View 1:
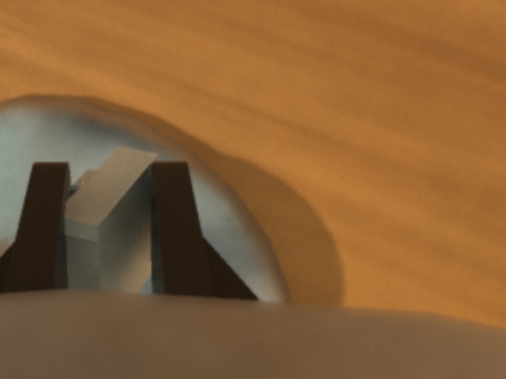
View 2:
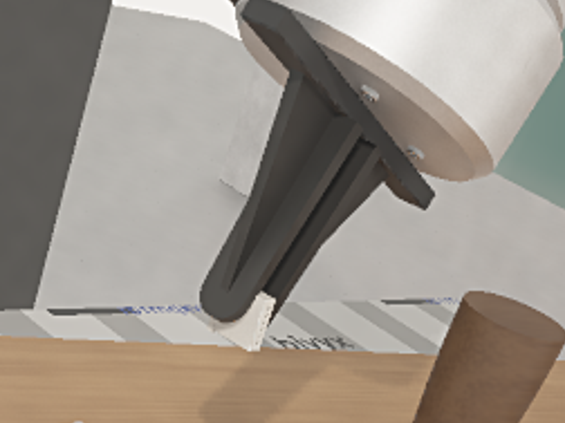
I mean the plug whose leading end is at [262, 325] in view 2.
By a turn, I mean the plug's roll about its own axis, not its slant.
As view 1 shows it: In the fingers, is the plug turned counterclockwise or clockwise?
clockwise
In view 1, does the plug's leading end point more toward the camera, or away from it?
away
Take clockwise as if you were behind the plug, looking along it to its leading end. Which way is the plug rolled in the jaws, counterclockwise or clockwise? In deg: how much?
24° clockwise
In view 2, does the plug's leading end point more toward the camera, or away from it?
toward
